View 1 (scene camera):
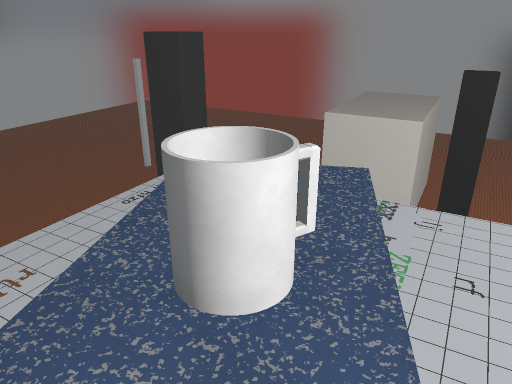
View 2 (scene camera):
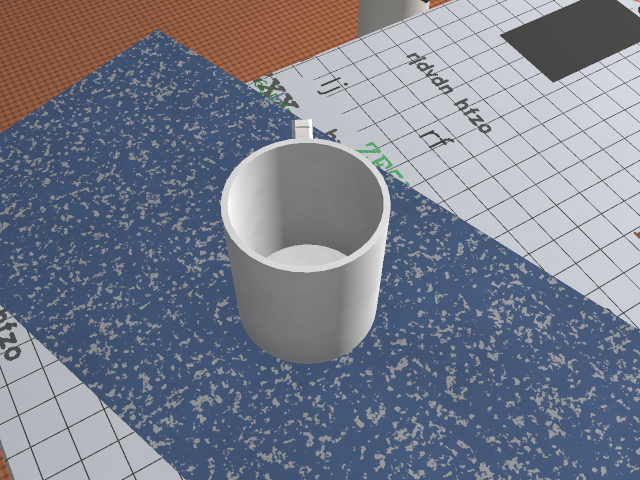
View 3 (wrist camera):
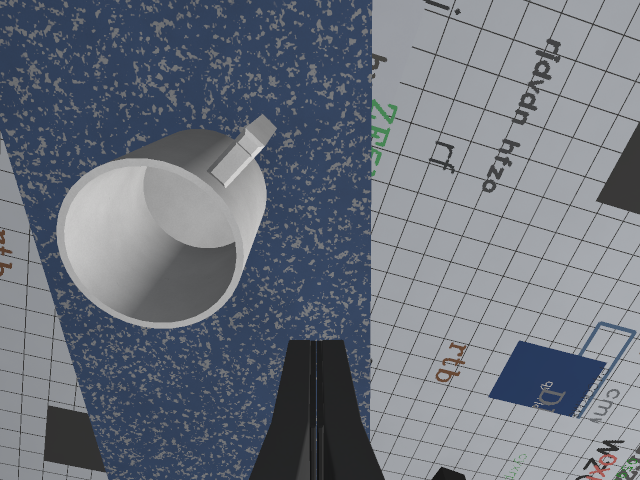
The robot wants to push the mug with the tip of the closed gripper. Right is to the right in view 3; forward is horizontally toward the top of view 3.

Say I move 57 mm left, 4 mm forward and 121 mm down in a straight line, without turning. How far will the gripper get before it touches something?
About 97 mm
